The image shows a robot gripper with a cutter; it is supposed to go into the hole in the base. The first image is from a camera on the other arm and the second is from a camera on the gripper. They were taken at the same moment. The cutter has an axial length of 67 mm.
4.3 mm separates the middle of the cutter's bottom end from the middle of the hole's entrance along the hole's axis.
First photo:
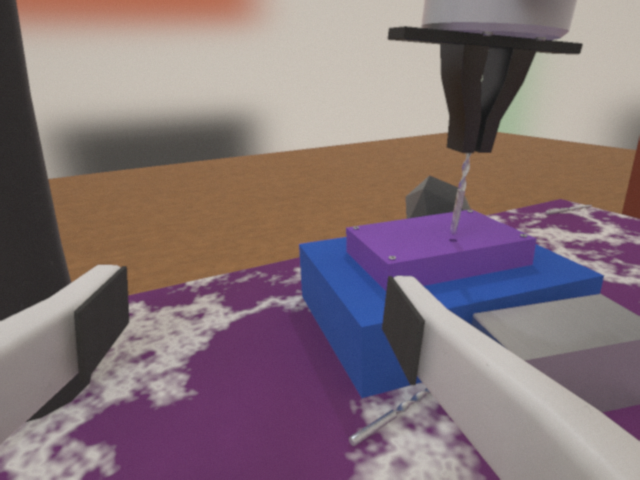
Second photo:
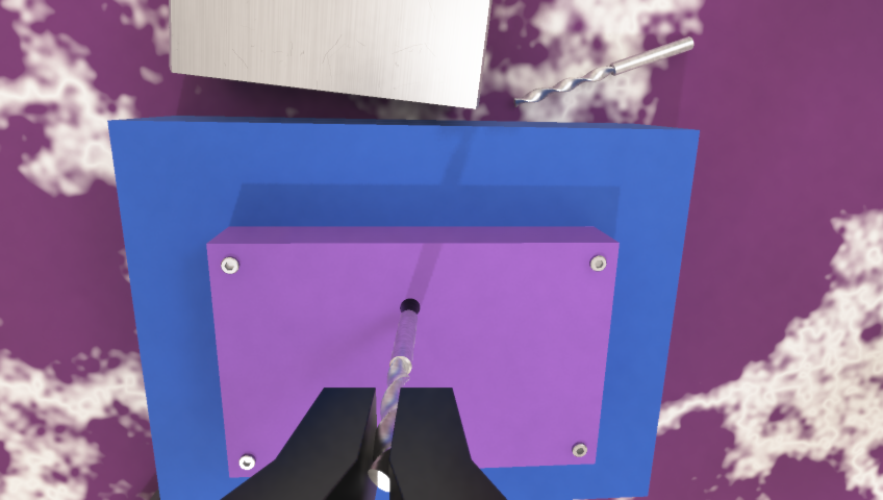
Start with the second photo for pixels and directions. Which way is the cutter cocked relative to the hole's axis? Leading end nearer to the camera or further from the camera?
further

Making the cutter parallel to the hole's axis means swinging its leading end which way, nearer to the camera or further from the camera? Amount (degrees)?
nearer, 3°

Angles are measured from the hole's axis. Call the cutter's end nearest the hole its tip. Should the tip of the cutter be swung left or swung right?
It should be swung left.

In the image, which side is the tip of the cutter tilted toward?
Right
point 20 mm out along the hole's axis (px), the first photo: (455, 211)
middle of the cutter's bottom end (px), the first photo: (453, 233)
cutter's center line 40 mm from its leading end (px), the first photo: (464, 173)
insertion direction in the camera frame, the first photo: [0.04, 0.93, 0.36]
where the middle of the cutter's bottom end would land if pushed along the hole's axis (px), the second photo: (408, 311)
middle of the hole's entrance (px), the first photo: (453, 240)
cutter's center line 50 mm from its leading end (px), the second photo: (391, 418)
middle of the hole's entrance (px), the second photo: (410, 307)
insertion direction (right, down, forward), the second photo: [-0.08, -0.27, 0.96]
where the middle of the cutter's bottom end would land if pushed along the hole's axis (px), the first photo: (452, 239)
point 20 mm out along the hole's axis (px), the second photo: (412, 339)

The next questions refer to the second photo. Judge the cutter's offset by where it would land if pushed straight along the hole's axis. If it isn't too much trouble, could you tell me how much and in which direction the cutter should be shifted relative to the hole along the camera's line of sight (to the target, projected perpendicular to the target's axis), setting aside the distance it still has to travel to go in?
1.1 mm toward the camera

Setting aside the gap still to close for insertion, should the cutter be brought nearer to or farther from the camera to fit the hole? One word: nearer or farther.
nearer
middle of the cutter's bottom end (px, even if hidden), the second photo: (408, 317)
